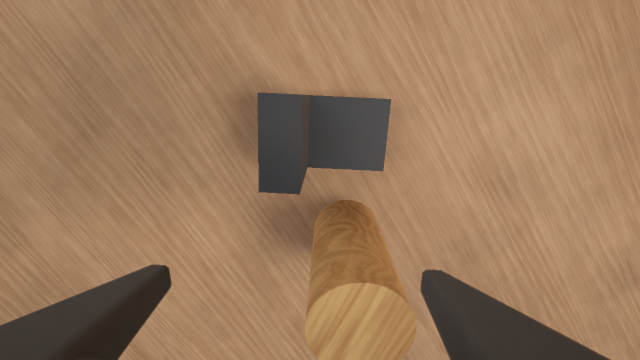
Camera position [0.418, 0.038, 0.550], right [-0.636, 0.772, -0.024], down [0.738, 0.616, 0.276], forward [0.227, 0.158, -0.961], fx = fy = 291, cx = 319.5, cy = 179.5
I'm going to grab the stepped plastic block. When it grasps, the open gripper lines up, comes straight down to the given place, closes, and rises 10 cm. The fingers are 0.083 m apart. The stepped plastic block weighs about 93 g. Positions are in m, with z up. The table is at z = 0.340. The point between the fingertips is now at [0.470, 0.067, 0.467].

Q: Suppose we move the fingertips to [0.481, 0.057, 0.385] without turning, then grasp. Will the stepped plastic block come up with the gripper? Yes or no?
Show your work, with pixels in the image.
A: Open fingertips: [216, 198] and [353, 199]
Their height above the table: 0.045 m
Way in: clear.
Between the pads: nothing. They close 0.007 m to the side of it.
Answer: No

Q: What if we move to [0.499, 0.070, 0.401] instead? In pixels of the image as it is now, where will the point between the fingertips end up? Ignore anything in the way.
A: [279, 246]

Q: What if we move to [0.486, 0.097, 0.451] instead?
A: [331, 320]

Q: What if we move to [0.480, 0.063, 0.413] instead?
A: [288, 223]

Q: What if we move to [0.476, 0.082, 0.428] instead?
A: [320, 255]
